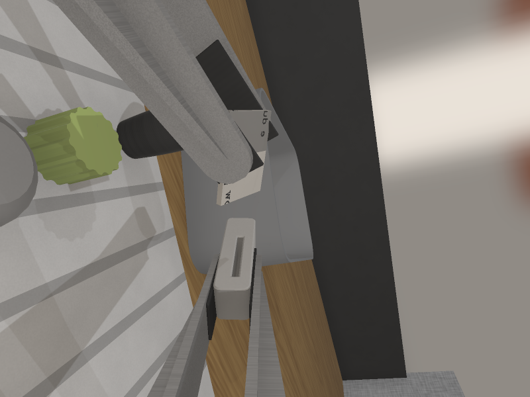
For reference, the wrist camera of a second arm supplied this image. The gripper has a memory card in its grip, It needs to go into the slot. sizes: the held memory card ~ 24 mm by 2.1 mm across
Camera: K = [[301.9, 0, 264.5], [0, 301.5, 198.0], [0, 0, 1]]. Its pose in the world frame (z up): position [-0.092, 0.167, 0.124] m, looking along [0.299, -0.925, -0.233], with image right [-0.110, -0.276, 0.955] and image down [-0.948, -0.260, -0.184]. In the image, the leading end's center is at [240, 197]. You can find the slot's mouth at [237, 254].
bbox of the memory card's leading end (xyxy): [216, 189, 260, 206]
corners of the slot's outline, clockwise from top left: [237, 236], [243, 236], [238, 275], [231, 275]
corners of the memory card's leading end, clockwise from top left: [216, 204], [256, 189], [260, 191], [220, 206]
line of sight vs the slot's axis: 47 deg
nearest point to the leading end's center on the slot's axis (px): [235, 195]
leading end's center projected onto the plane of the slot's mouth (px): [242, 256]
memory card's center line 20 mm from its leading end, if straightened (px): [238, 147]
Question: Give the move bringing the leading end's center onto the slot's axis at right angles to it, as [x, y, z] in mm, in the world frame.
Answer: [1.3, -0.3, -1.9]
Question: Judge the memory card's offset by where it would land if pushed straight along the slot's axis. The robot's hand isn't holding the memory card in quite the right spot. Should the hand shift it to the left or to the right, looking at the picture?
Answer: It should shift it to the left.
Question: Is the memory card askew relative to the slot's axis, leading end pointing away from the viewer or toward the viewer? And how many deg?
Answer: 9 deg toward
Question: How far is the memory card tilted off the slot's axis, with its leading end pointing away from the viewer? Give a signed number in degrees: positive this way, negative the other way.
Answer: -9
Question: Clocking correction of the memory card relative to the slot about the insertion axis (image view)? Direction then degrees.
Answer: CCW 34 deg
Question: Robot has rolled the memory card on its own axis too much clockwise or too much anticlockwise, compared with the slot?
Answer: clockwise
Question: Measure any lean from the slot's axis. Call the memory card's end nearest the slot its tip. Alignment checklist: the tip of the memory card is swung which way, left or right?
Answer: left
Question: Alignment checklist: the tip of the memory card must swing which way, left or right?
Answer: right
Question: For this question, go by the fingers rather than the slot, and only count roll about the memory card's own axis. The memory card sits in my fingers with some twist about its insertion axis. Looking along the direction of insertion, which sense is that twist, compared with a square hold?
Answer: Clockwise
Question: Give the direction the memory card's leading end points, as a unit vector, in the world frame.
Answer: [-0.74, -0.54, -0.39]
